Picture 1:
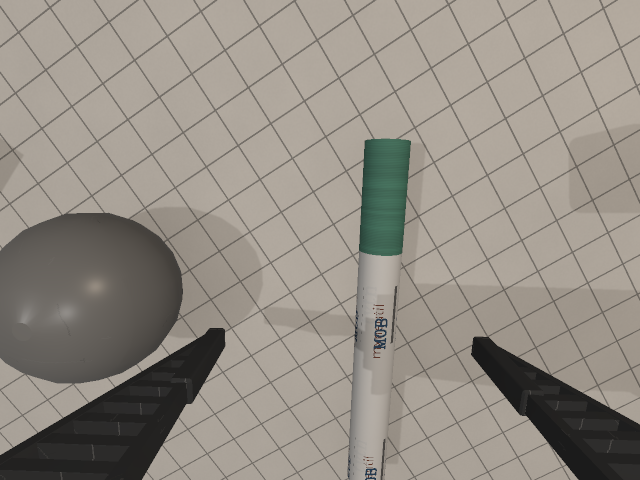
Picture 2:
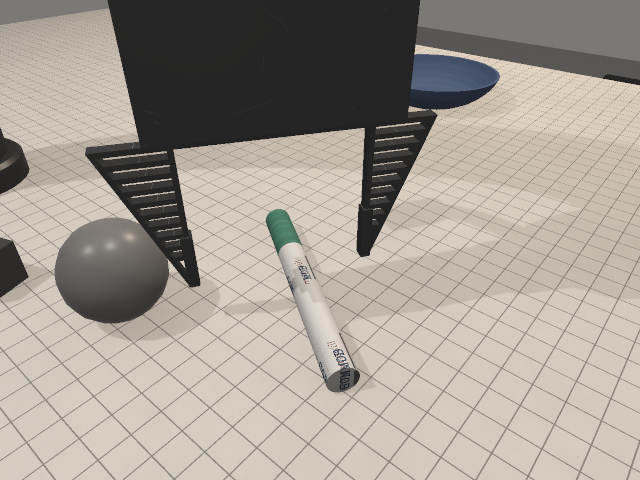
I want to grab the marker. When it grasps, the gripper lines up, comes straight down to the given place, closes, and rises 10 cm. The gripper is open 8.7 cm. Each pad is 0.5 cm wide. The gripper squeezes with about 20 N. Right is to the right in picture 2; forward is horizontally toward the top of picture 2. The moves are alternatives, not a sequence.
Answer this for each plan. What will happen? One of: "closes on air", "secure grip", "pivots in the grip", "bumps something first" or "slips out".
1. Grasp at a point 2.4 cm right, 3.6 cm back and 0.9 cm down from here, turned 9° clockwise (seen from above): slips out
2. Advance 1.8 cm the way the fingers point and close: secure grip
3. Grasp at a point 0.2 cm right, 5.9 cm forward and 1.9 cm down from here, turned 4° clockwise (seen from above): secure grip
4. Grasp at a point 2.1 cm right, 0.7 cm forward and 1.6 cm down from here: secure grip
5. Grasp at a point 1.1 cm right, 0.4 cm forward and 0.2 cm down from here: closes on air
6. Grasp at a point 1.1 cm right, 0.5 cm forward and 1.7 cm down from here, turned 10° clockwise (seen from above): secure grip
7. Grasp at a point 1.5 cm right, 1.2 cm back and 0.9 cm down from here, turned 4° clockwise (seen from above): slips out
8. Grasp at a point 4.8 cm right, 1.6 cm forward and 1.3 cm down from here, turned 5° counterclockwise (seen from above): bumps something first
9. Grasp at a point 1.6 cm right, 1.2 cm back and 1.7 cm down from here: secure grip
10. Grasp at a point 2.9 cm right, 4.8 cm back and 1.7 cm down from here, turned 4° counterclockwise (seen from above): secure grip
